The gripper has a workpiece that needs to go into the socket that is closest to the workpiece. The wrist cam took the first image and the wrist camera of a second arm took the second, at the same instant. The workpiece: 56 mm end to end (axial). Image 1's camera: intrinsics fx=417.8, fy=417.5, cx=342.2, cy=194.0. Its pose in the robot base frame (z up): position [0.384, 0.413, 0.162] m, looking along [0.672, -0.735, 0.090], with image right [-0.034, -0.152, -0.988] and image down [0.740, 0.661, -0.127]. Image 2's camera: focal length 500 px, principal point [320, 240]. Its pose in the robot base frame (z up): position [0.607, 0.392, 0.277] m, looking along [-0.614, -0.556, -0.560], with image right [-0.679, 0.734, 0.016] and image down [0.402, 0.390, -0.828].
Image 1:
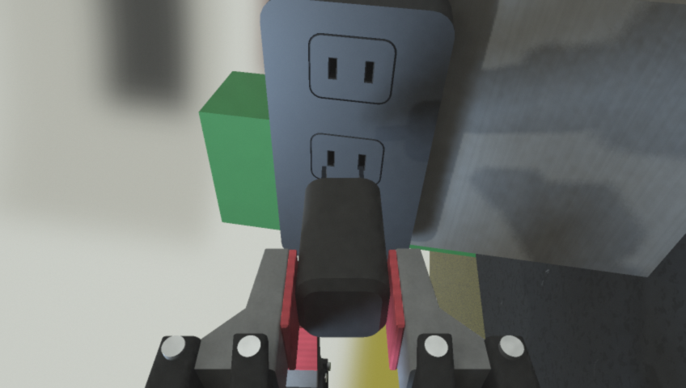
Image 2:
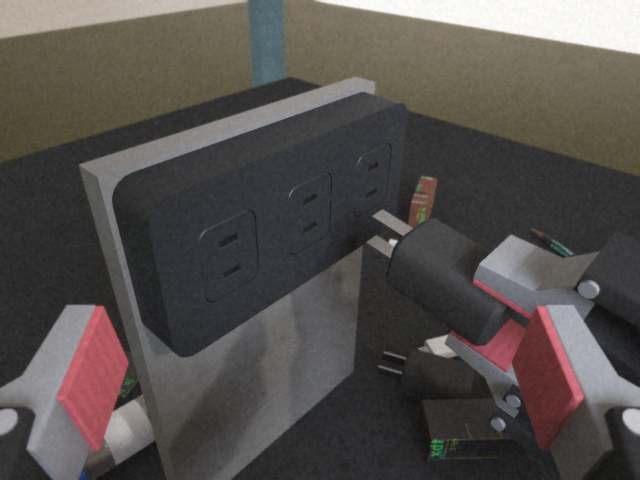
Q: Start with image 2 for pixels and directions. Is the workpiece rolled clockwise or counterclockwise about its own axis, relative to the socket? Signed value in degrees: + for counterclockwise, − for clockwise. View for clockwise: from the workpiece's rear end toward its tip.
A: 2

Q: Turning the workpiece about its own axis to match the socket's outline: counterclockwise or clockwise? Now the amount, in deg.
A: clockwise, 2°

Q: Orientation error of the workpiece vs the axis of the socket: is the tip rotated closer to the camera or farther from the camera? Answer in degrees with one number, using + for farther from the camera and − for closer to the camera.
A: -5

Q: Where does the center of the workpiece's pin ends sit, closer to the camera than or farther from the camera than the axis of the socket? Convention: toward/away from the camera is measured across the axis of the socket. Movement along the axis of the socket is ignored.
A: farther
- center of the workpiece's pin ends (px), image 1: [342, 172]
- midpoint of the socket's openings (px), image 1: [346, 160]
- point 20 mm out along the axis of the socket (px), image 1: [338, 192]
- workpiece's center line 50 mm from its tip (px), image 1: [342, 294]
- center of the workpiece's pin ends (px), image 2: [373, 226]
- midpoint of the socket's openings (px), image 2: [310, 213]
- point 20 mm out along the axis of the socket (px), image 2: [350, 233]
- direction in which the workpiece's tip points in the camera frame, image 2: [-0.72, -0.51, 0.46]
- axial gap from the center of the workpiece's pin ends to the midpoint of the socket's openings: 21.7 mm
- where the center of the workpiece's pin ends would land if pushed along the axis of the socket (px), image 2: [330, 206]
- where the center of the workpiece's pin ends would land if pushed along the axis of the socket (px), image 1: [351, 137]
